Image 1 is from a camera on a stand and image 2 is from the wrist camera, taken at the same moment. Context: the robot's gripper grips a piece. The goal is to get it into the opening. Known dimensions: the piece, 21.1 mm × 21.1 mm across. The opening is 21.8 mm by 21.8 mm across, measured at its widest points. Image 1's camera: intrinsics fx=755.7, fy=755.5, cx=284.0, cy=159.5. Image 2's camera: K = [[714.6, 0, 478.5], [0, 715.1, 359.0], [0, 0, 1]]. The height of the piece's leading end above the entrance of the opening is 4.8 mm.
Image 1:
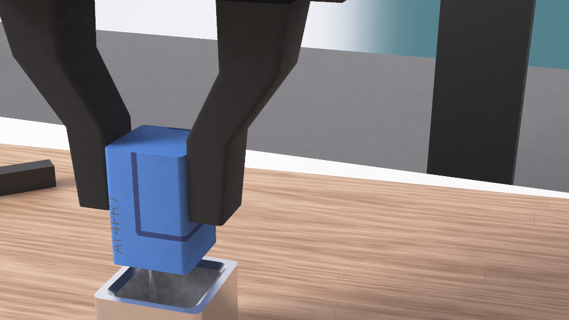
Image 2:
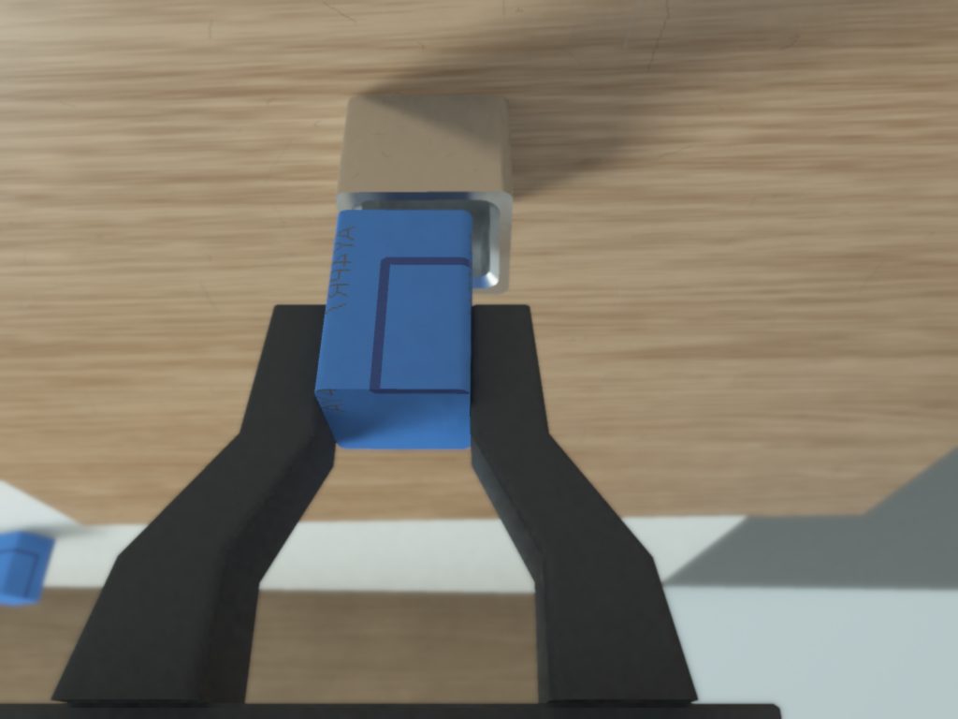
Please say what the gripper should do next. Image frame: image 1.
Shift the piece 6 mm towards the camera. Then guide it straight in.
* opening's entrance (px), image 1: (168, 278)
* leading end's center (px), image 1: (166, 251)
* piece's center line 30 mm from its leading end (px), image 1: (161, 145)
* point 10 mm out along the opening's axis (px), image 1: (167, 243)
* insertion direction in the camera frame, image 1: [-0.01, 0.94, 0.34]
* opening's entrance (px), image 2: (429, 248)
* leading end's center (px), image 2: (409, 251)
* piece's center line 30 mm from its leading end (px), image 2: (399, 413)
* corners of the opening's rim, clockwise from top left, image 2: (358, 207), (490, 206), (490, 283), (376, 284)
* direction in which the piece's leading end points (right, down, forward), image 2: [0.00, -0.87, 0.49]
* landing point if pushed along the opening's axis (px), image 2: (411, 229)
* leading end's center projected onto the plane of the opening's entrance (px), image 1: (167, 267)

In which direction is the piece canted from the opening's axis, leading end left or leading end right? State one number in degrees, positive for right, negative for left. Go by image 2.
0.2
